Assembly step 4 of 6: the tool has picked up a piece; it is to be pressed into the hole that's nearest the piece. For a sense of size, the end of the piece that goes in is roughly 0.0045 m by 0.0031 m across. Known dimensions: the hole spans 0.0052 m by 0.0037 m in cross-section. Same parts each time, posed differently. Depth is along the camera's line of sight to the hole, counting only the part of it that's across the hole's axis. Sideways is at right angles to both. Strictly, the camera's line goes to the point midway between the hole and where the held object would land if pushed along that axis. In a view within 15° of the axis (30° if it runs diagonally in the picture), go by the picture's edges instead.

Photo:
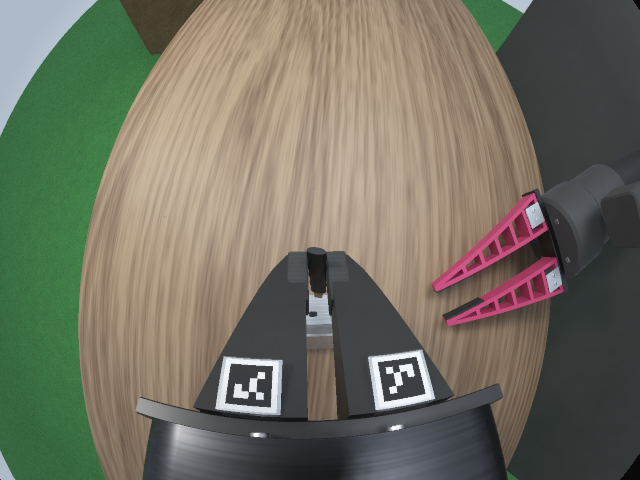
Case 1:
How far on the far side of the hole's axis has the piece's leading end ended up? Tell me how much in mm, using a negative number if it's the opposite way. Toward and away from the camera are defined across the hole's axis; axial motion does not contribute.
-0.5
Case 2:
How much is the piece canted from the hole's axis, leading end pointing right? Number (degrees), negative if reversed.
+3
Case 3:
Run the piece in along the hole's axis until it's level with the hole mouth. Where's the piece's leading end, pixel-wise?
[317, 314]

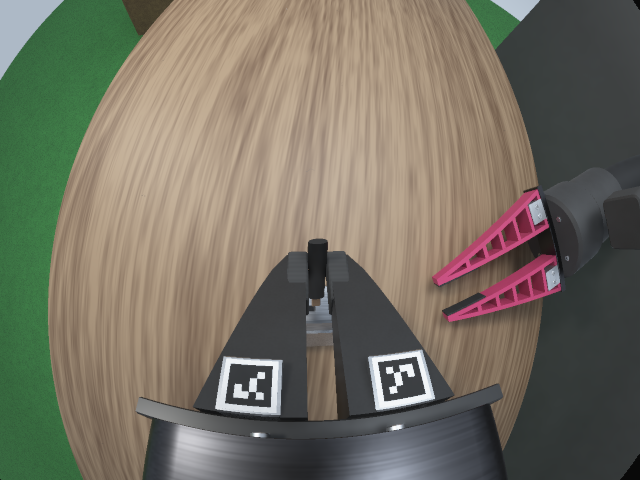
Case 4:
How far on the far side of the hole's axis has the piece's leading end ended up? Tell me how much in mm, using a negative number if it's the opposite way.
0.0
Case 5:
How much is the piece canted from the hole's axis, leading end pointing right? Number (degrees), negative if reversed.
+6
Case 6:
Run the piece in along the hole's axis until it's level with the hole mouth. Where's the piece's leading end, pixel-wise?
[314, 309]

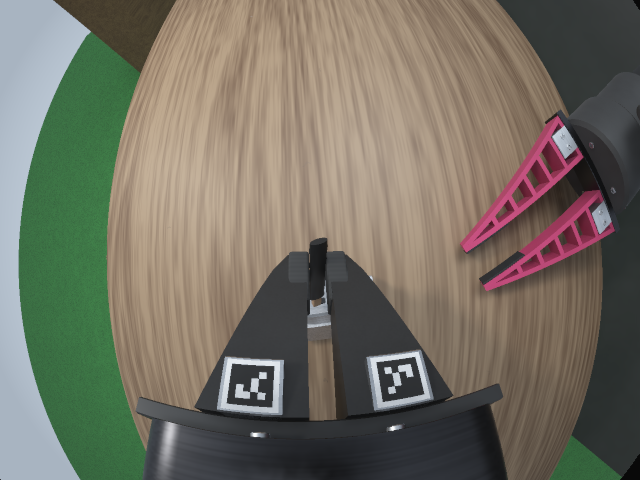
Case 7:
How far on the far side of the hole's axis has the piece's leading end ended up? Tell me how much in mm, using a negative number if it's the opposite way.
-3.1
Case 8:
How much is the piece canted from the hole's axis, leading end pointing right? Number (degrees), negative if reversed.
-17
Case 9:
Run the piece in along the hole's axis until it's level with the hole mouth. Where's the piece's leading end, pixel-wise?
[318, 307]

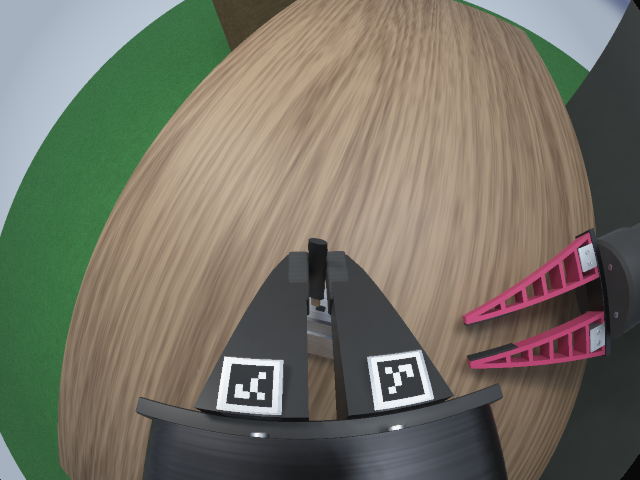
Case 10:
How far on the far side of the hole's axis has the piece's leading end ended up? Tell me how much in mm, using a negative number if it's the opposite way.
+0.4
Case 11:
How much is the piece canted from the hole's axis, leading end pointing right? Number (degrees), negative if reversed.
+3
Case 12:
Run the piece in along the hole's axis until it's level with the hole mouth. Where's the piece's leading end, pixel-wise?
[315, 306]
